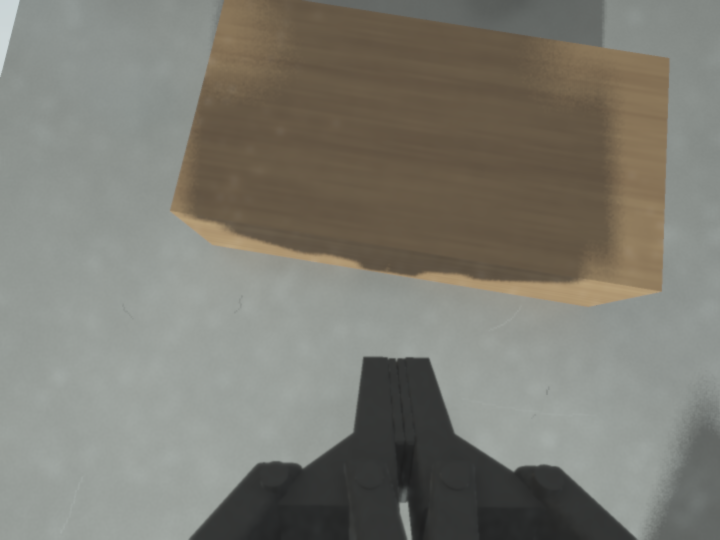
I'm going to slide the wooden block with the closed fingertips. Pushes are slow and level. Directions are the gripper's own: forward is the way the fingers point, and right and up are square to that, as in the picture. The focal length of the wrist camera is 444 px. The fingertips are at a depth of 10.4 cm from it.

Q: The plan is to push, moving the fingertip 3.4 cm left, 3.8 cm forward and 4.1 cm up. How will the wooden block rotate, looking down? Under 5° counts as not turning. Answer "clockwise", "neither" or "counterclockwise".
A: clockwise

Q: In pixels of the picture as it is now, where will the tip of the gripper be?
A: (261, 159)

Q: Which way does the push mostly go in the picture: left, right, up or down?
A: up

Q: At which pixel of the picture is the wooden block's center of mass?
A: (421, 159)
